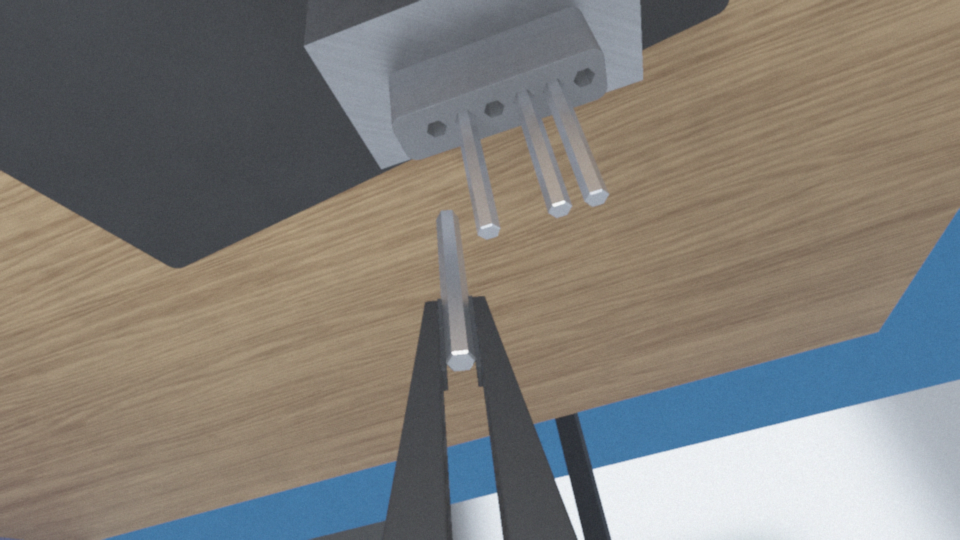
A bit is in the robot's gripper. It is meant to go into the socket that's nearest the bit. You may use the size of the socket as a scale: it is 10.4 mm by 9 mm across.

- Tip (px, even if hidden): (447, 218)
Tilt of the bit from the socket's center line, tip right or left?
Right
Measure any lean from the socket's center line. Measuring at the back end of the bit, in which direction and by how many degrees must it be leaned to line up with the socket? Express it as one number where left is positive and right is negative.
-2°
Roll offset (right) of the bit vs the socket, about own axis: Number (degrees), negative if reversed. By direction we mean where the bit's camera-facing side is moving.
16
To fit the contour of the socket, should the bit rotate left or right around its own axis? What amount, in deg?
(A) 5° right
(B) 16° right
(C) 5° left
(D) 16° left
D
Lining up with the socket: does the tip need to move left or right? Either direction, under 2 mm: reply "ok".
ok
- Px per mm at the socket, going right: 2.1
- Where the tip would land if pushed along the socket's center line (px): (434, 136)
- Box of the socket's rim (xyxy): [427, 120, 446, 137]
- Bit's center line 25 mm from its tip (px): (450, 251)
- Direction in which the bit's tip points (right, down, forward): [-0.10, -0.59, 0.80]
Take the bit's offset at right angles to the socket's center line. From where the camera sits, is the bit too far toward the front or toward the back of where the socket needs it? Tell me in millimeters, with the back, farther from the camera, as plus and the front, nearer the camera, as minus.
+4.0 mm
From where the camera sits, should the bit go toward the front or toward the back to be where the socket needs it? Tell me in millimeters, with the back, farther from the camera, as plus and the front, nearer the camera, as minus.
-4.0 mm
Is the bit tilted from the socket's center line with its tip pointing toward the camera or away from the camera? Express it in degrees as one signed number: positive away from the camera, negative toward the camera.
17
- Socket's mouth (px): (436, 129)
